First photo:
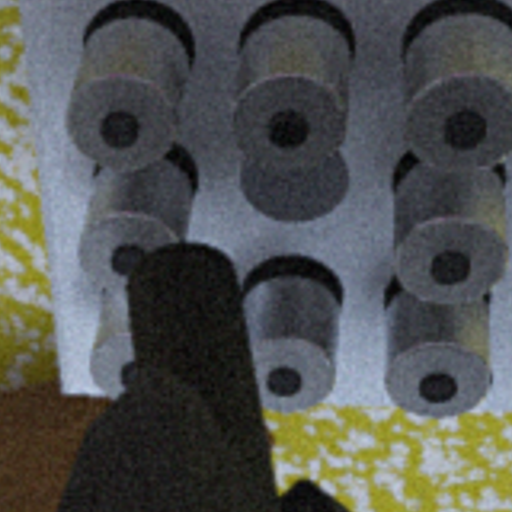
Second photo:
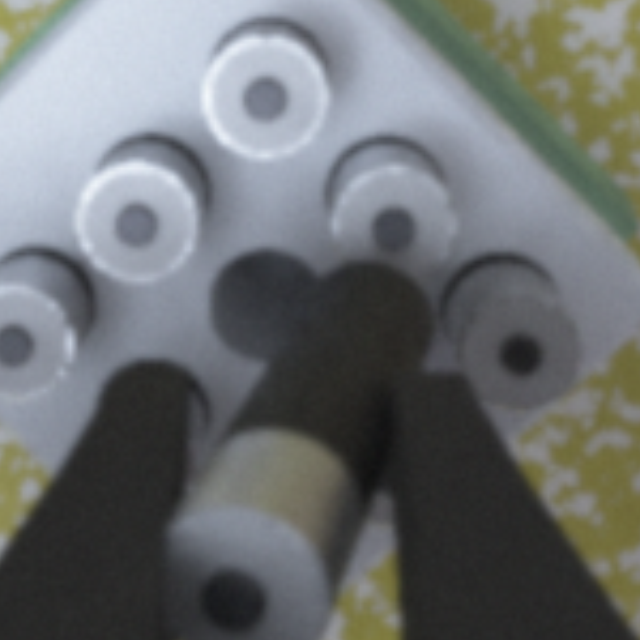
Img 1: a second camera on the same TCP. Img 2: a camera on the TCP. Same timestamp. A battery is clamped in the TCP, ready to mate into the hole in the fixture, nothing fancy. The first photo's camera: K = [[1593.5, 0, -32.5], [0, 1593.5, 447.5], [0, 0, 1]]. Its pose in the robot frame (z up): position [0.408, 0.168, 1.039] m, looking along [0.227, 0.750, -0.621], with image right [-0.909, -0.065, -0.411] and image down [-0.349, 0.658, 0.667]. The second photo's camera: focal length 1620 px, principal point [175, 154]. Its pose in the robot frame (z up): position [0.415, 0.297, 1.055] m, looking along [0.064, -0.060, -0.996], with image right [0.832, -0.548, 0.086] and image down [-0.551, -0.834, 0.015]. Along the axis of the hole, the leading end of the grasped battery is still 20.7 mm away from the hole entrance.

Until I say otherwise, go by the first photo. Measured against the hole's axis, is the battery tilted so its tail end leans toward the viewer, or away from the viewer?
away
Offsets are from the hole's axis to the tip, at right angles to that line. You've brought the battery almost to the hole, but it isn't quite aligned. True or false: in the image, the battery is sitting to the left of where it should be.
True
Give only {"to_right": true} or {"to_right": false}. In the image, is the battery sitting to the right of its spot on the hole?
{"to_right": false}
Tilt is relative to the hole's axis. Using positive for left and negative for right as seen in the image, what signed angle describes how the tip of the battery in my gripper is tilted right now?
12°
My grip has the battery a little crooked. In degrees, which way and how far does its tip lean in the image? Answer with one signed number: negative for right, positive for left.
12°
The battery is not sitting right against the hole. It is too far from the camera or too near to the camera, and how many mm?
Too near to the camera, by 1.8 mm.
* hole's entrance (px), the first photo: [294, 179]
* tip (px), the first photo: [180, 280]
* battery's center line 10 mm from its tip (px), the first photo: [192, 356]
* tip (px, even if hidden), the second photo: [370, 320]
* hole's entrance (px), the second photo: [267, 305]
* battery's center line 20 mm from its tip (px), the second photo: [321, 420]
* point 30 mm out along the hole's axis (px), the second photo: [259, 412]
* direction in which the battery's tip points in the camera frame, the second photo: [0.28, -0.25, 0.93]
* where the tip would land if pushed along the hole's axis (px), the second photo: [360, 258]
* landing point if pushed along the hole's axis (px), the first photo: [201, 155]
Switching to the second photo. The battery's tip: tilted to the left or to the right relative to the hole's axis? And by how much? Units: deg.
12° right
